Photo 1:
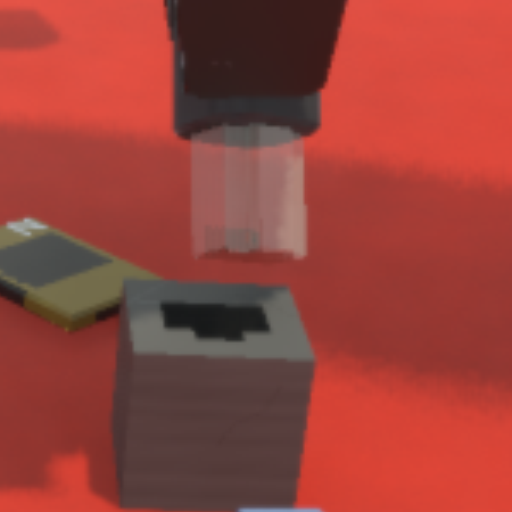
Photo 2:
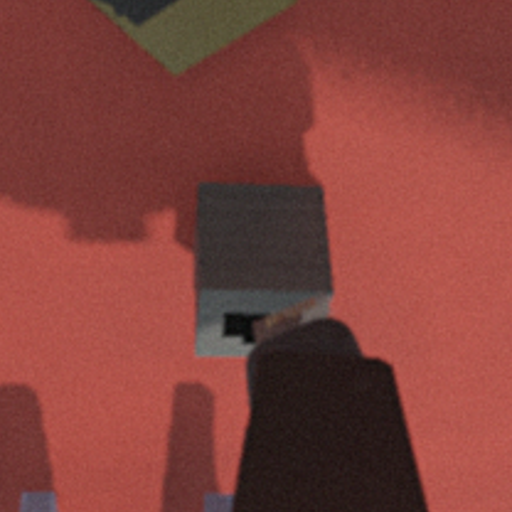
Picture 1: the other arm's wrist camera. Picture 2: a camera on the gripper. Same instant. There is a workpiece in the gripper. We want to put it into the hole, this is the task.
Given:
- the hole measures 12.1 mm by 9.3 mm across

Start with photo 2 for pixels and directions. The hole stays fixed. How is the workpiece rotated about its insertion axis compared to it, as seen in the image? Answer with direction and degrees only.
counterclockwise 28 degrees
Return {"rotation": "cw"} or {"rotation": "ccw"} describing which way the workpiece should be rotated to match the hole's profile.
{"rotation": "cw"}
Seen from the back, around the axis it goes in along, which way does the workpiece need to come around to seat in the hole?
Clockwise
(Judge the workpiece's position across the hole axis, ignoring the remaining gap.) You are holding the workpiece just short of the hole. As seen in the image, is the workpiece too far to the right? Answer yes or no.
Yes
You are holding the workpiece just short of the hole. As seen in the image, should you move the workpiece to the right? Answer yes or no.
No
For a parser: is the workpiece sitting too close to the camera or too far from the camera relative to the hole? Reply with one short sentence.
It is too close to the camera.
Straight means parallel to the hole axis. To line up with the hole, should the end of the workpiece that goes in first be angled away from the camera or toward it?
toward
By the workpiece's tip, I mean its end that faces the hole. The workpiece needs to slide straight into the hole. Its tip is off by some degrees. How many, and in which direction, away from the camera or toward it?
33 degrees, away from the camera.
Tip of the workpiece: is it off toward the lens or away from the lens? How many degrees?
Away from the lens, 33°
